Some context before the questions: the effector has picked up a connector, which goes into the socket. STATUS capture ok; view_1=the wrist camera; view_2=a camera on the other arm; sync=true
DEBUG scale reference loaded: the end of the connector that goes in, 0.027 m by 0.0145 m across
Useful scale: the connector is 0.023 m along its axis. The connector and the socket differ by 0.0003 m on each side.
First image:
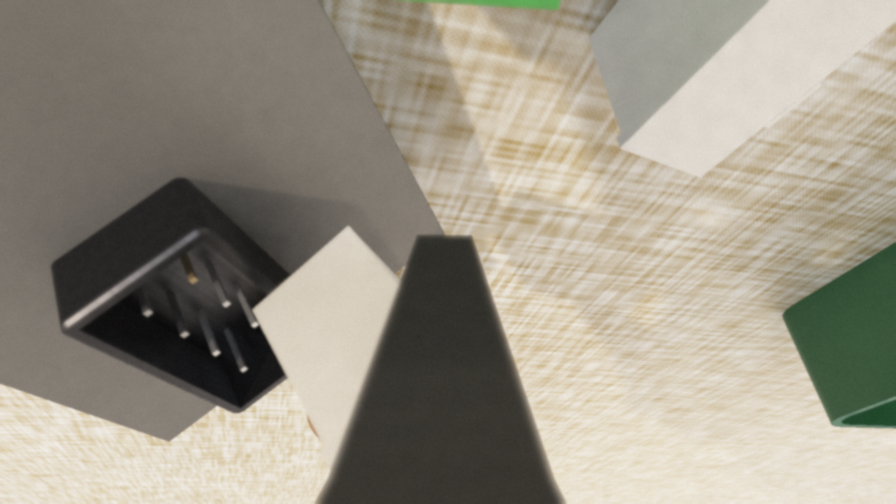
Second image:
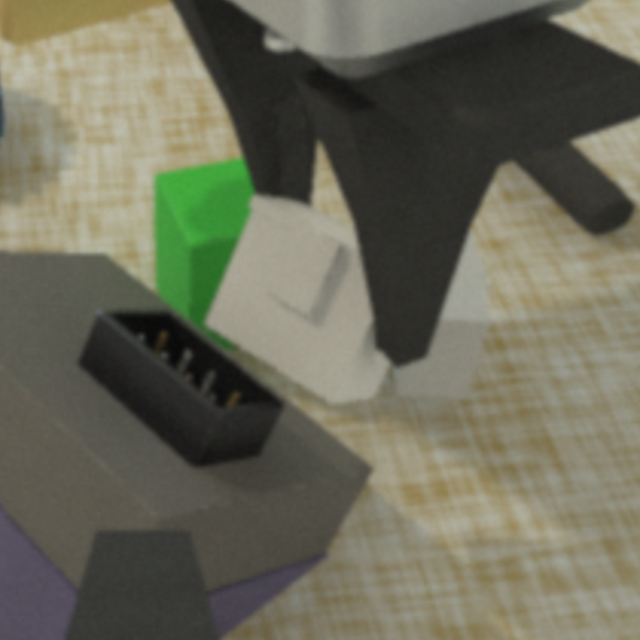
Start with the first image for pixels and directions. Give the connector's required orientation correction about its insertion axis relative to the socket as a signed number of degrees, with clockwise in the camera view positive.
4°

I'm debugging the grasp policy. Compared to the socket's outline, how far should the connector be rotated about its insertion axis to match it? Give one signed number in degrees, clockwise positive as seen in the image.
4°

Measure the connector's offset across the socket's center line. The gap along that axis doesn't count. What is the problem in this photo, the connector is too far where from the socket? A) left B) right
B

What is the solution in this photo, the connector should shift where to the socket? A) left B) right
A

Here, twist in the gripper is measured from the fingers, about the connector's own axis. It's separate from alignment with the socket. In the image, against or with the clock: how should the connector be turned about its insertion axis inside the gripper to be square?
with the clock

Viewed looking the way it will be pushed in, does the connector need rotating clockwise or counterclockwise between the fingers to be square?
clockwise

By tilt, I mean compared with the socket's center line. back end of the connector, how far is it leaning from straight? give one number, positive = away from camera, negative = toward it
-5°

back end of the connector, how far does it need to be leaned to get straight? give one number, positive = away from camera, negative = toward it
+5°

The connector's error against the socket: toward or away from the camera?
Away
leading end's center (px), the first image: x=359, y=316
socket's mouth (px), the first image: x=224, y=337
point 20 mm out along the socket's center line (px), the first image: x=282, y=476
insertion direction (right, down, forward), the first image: [-0.53, -0.61, 0.59]
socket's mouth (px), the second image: x=191, y=356
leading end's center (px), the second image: x=288, y=362
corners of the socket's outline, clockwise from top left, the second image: x=106, y=313, x=167, y=311, x=278, y=400, x=219, y=408
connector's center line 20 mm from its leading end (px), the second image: x=337, y=252
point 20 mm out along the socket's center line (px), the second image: x=241, y=248
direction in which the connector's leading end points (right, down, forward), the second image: [-0.36, 0.87, 0.35]
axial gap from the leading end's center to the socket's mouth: 3.5 mm
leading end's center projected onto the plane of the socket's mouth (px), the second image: x=279, y=379
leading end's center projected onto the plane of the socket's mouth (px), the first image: x=348, y=298
